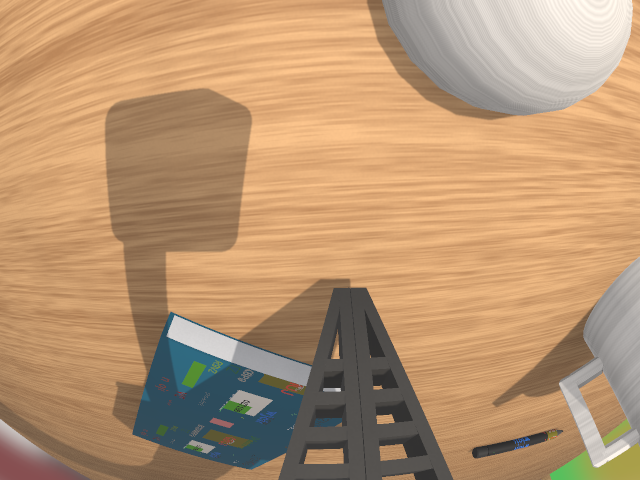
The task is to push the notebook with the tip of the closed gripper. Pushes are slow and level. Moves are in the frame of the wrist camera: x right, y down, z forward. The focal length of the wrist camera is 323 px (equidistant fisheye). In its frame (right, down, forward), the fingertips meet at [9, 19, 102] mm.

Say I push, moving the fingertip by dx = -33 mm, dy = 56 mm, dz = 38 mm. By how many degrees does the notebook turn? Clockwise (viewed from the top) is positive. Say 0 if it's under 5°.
0

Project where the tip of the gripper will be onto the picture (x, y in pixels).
[270, 396]
